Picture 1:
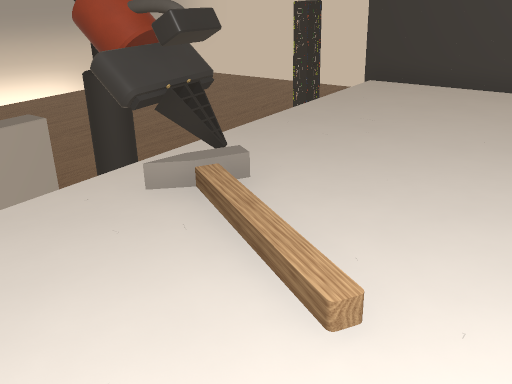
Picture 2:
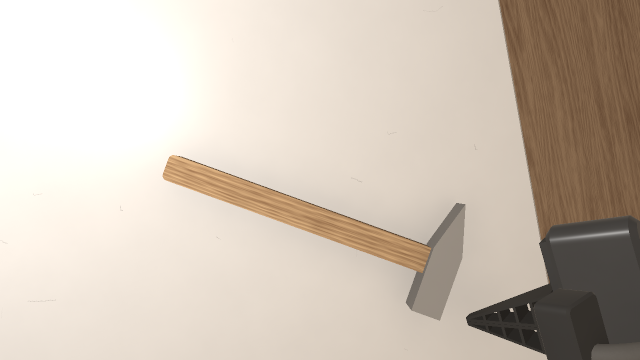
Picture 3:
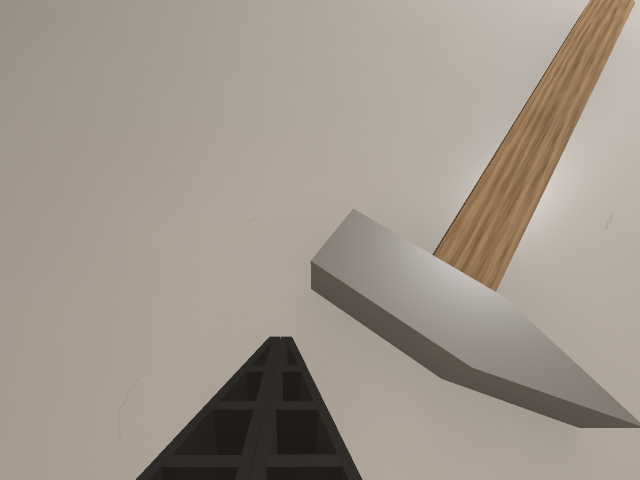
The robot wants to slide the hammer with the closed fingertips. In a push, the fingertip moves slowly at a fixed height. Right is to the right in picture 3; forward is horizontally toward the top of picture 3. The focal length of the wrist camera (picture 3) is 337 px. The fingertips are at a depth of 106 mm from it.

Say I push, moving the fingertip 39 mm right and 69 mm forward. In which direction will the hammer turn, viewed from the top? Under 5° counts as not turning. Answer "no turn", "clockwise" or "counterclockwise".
clockwise
